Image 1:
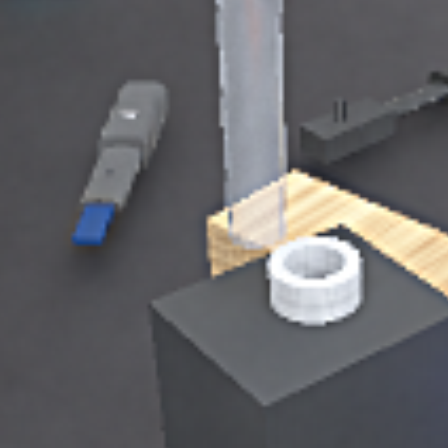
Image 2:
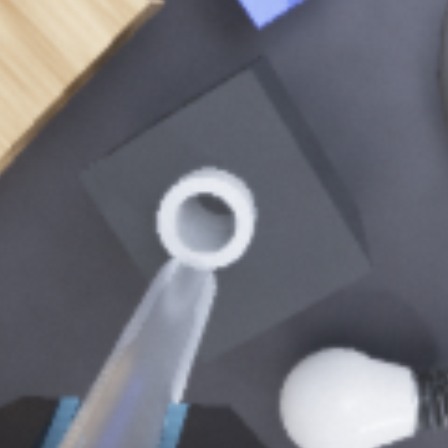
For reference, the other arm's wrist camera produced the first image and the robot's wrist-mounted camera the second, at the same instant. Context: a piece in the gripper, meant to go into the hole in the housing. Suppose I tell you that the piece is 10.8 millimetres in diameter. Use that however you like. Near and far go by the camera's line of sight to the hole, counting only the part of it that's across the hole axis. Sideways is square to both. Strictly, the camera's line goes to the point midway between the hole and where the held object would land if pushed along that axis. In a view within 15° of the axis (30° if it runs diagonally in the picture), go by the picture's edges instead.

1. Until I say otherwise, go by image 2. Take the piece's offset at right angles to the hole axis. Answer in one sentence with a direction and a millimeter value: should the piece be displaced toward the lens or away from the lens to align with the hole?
It should be displaced 11 mm toward the lens.
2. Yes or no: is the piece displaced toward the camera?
No
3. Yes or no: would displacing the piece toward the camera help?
Yes
